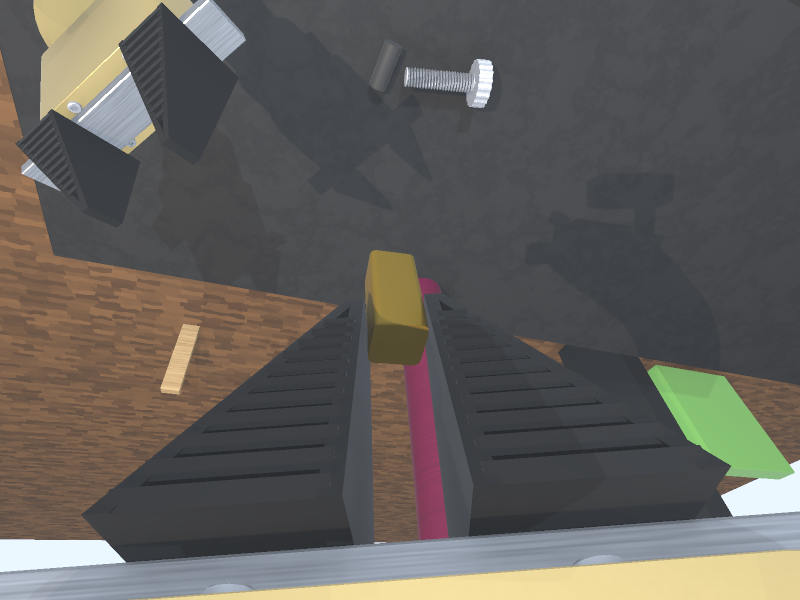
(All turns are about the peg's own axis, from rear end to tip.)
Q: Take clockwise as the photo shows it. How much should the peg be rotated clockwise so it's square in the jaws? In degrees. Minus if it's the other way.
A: -14
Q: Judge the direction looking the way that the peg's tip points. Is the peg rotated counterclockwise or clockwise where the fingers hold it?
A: Clockwise
